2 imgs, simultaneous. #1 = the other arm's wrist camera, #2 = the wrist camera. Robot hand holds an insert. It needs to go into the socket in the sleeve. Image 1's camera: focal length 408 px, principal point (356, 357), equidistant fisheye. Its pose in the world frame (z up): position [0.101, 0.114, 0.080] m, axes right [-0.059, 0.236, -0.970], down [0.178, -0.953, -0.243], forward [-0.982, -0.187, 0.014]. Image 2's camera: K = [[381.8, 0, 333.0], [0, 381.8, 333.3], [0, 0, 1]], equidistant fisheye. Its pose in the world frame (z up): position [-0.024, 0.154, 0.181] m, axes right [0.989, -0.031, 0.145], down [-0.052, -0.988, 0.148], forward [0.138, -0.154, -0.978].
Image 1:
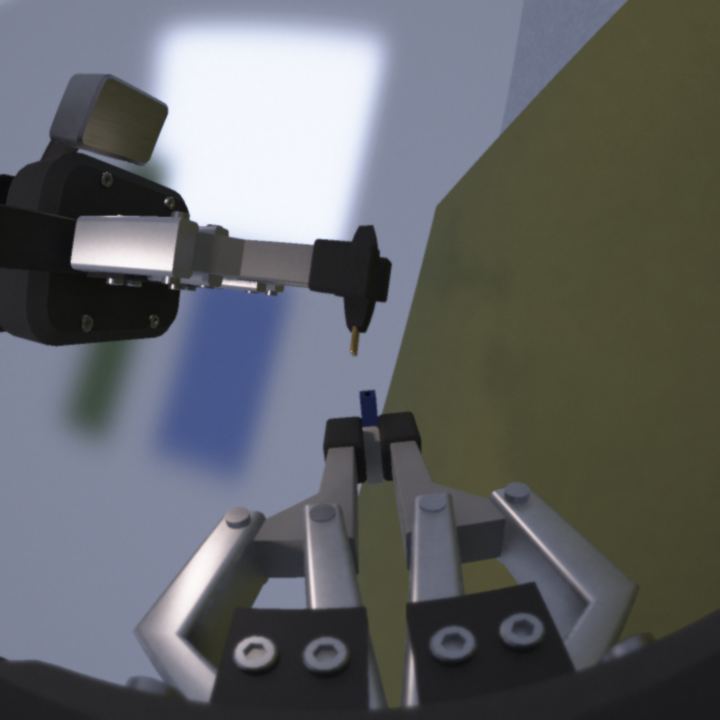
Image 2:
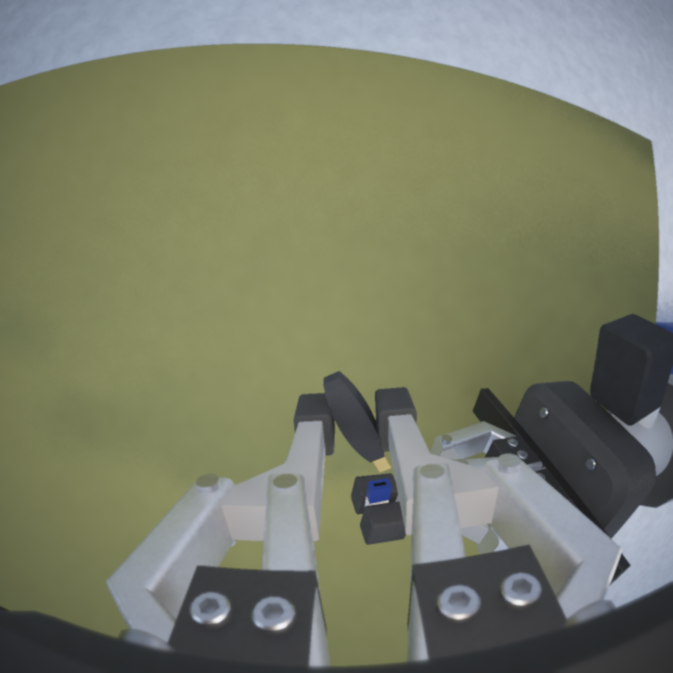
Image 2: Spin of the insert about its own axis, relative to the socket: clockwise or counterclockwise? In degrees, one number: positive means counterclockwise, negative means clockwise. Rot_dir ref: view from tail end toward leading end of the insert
-12
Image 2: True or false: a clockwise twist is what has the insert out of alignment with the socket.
True
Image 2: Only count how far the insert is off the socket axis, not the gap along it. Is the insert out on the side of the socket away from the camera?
No
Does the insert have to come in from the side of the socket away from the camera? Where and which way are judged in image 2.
No
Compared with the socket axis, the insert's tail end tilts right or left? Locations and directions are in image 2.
Left
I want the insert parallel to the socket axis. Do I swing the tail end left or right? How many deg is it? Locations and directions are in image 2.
29 deg right
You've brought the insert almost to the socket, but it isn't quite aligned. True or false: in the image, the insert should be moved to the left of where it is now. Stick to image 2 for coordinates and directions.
True
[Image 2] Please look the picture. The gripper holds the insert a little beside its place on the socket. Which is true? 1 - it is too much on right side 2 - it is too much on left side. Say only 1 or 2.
1
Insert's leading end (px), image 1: (353, 354)
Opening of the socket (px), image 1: (367, 393)
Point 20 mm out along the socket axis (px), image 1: (360, 312)
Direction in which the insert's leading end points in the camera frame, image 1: [-0.11, 0.95, -0.28]
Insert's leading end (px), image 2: (385, 469)
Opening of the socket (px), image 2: (379, 484)
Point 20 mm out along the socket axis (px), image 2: (386, 440)
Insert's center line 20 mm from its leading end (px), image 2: (357, 422)
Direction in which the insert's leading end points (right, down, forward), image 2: [0.45, 0.83, 0.33]
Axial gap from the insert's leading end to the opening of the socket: 10 mm
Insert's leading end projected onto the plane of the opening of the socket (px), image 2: (381, 490)
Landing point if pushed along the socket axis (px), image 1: (357, 394)
